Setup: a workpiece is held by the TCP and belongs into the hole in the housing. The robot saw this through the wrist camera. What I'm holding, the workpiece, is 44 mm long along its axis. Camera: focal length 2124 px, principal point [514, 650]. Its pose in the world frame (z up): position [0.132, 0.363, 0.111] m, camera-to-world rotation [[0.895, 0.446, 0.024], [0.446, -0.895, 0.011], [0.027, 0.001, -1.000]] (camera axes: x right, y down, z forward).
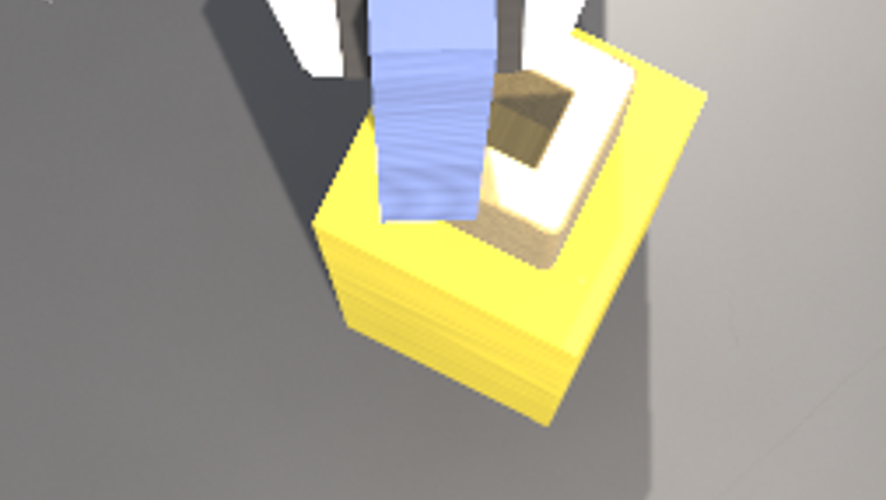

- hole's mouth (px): [515, 110]
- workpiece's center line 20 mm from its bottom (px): [428, 101]
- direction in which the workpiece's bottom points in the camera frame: [-0.05, 0.05, 1.00]
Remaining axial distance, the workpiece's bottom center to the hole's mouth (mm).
Can't tell exactly from nearly end-on: roughly 28 to 51 mm. A look from the side would help.
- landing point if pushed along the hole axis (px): [431, 251]
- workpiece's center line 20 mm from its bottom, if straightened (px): [422, 113]
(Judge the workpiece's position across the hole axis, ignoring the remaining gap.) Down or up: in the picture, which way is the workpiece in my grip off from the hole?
down
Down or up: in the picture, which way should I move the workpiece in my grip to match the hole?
up
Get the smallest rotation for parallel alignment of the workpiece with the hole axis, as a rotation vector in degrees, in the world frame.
[3, 0, 0]
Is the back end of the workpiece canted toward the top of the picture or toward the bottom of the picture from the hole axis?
up
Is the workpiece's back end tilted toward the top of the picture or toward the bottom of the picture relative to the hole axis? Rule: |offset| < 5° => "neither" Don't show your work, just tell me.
neither
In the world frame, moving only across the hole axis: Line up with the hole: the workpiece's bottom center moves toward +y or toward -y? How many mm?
16.3 mm +y
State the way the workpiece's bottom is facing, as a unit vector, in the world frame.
[0.00, -0.05, -1.00]
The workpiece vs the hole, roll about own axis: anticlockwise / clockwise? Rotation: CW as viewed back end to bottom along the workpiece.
anticlockwise
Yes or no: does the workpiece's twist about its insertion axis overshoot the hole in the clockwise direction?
No
